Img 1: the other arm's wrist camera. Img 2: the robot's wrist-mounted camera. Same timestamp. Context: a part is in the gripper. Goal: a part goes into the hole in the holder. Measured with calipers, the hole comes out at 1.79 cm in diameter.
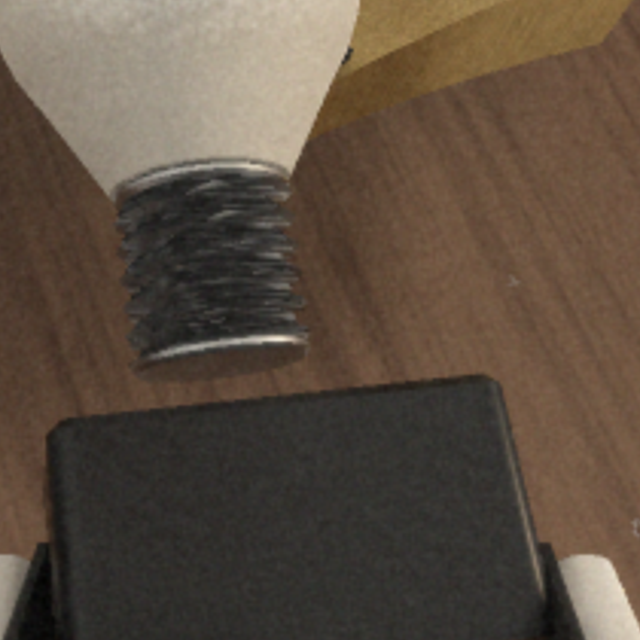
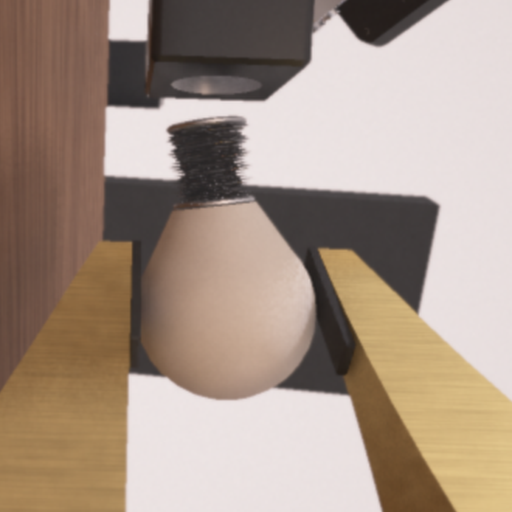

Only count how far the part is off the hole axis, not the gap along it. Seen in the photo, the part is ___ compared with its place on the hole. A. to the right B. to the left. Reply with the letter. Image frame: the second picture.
B

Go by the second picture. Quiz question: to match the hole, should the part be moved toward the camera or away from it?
Toward it

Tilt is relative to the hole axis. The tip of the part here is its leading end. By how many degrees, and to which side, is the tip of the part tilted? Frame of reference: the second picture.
8.0° to the left

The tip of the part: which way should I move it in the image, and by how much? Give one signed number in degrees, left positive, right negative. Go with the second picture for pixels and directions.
-8.0°

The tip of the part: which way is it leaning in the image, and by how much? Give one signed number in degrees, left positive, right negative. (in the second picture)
8.0°
